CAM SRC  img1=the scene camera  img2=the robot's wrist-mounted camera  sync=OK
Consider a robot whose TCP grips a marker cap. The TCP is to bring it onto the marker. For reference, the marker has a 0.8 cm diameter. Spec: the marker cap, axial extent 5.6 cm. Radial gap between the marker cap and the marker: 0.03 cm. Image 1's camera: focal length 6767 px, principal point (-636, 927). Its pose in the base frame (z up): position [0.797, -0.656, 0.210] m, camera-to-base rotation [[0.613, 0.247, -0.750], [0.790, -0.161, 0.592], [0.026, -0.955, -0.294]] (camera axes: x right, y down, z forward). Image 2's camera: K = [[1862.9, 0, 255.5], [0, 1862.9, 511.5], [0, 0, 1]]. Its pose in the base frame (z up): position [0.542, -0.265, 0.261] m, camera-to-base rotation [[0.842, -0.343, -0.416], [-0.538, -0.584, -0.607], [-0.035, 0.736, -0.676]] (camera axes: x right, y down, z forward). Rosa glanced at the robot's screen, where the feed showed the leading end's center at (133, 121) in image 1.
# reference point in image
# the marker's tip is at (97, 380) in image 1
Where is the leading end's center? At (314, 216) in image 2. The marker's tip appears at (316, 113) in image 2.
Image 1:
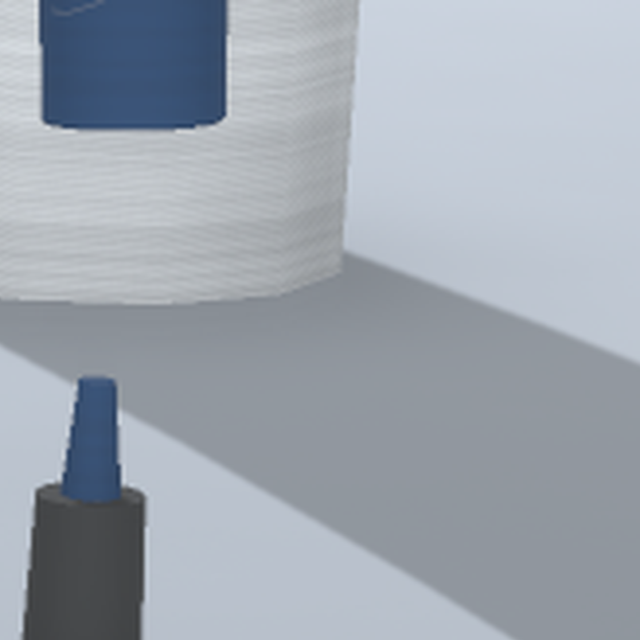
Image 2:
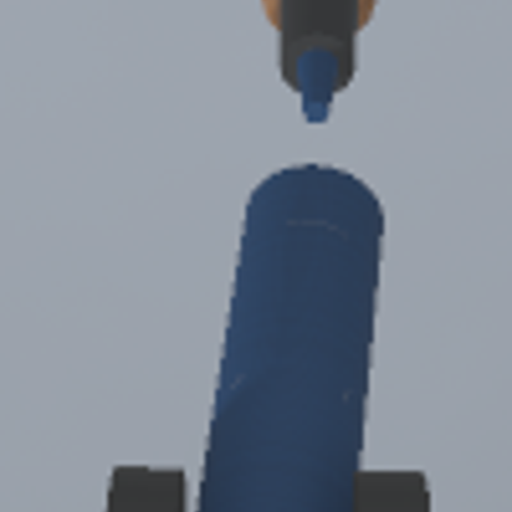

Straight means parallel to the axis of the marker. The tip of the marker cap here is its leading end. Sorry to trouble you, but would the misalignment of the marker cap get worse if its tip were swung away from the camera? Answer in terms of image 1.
No

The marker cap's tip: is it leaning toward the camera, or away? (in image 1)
toward
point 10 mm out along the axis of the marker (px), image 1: (106, 228)
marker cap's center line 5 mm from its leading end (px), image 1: (133, 43)
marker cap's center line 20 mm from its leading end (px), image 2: (293, 382)
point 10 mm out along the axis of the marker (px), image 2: (314, 179)
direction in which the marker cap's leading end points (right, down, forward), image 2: [0.11, -0.76, 0.64]
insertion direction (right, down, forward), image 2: [0.04, -0.74, 0.68]
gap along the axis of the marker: 17.0 mm
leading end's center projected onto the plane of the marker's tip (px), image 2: (317, 101)
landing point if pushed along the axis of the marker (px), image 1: (117, 380)

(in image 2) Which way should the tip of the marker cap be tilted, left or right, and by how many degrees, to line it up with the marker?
Left, 4.1 degrees

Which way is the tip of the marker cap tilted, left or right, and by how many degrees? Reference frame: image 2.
Right, 4.1 degrees
